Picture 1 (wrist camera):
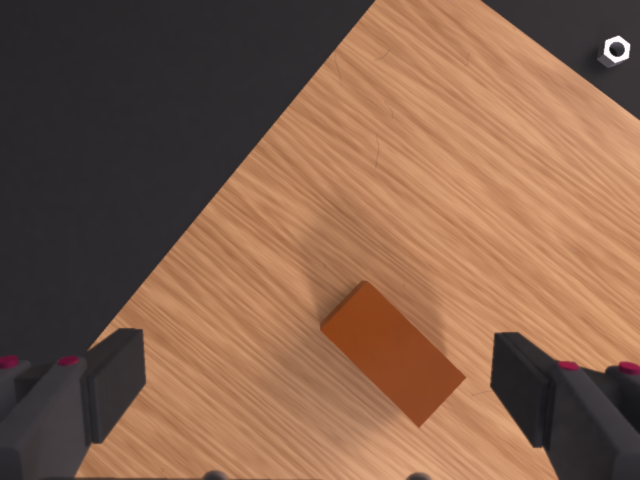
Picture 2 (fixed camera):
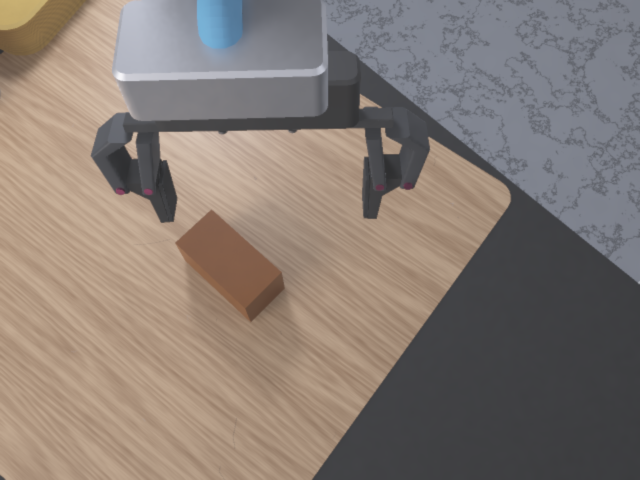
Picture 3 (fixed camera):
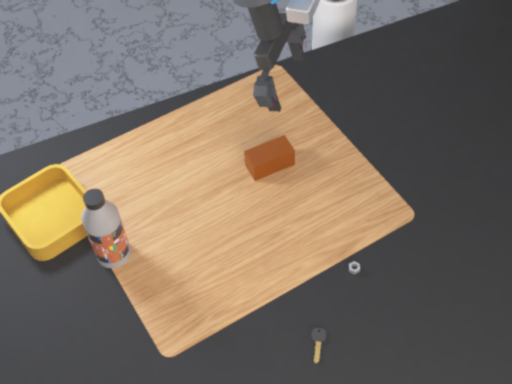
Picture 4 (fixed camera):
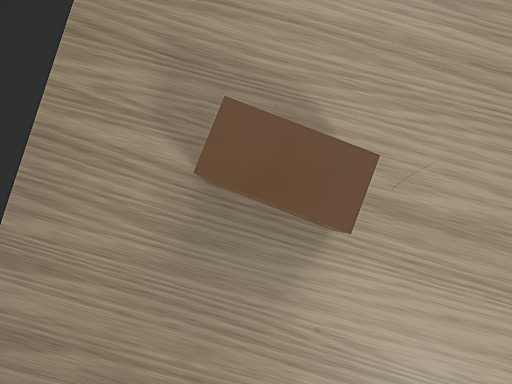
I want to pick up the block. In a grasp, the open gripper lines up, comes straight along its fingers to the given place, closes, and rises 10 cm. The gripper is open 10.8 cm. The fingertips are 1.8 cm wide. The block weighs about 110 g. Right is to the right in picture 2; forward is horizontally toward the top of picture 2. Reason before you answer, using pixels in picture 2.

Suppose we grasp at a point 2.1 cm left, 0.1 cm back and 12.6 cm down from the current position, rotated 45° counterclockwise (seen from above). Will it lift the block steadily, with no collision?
Open fingertips: (202, 332) and (305, 233)
Their height above the table: 3.8 cm
Way in: clear.
The fingers overlap it by 0.4 cm from their tips.
Width at the pads: 3.8 cm
Once gripped, the pads press on it head-on.
Weight: about 110 g
Center of mass: (231, 266)
The pads can hold that.
Answer: Yes
